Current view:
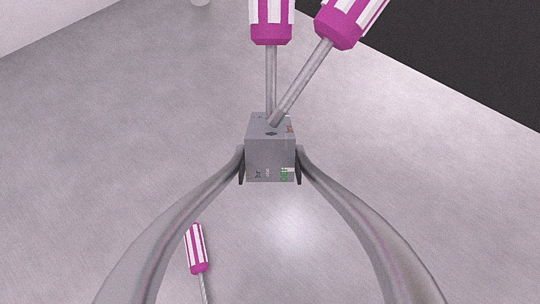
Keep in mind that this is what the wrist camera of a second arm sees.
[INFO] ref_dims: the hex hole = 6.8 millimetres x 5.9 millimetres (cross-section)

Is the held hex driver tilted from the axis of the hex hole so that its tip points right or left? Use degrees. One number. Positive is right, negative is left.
-33
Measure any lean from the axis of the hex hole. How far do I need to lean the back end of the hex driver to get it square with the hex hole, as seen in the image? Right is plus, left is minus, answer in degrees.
-33°
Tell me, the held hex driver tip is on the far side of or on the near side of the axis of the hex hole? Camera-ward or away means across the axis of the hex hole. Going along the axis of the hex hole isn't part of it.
Far side
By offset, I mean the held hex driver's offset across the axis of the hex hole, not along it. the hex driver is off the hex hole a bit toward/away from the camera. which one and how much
away, 5.8 mm
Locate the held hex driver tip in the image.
(271, 125)
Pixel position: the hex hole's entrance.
(271, 133)
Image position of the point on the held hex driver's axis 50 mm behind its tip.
(330, 38)
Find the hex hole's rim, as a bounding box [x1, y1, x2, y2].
[265, 131, 277, 135]
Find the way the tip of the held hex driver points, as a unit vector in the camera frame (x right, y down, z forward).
[-0.55, 0.78, 0.31]
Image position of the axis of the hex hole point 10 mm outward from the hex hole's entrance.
(271, 114)
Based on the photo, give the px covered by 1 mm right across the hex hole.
1.9
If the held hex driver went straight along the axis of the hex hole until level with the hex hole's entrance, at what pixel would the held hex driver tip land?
(271, 129)
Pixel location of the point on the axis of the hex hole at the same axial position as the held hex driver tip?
(271, 128)
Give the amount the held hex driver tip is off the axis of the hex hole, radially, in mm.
5.8 mm
